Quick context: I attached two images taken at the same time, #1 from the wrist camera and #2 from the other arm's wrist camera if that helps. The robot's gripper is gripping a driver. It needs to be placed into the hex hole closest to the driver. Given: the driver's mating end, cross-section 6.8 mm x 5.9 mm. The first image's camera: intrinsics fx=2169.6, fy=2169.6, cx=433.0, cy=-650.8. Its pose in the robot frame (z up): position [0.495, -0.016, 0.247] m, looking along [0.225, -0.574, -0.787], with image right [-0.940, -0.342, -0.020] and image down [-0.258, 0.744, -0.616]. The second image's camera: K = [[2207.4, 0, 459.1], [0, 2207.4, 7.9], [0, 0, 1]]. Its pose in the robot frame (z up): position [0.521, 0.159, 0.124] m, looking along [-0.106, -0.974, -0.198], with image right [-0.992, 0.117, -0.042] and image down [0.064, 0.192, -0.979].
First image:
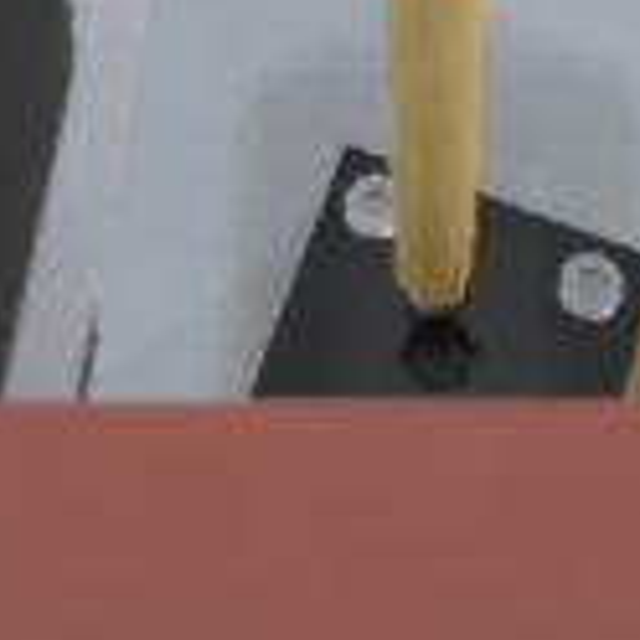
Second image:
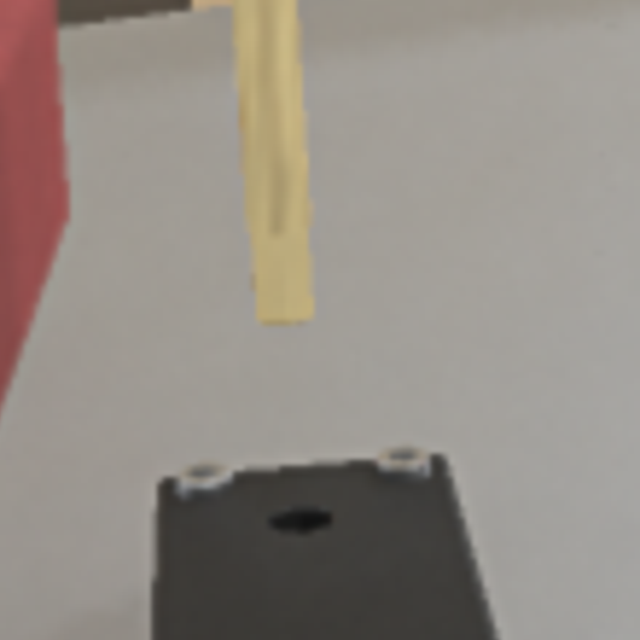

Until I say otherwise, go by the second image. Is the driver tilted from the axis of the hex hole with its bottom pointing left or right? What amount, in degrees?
0°
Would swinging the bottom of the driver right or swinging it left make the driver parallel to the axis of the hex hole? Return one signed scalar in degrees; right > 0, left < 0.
0
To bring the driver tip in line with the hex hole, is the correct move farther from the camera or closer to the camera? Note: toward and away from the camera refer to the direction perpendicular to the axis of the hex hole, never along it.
Closer
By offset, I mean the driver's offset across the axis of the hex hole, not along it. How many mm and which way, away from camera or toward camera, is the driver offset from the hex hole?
1 mm away from the camera.
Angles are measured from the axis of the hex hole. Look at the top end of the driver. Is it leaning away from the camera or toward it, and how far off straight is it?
Away from the camera, 4 degrees
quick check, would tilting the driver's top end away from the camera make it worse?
yes
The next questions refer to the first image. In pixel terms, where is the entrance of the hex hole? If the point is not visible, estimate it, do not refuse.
[438, 351]
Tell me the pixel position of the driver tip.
[433, 273]
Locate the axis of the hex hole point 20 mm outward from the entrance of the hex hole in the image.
[434, 294]
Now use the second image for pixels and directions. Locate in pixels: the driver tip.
[285, 319]
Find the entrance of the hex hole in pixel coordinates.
[301, 518]
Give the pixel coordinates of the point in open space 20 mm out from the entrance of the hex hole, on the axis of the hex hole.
[290, 342]
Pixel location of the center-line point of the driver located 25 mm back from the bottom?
[269, 87]
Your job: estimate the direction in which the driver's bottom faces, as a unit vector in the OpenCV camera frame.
[0.05, 0.99, 0.13]
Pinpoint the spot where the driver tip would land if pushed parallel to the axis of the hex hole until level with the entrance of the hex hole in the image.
[296, 514]
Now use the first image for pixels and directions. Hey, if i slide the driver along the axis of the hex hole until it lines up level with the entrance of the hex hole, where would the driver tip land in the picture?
[438, 338]
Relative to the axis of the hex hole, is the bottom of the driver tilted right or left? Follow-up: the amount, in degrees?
Left, 1°
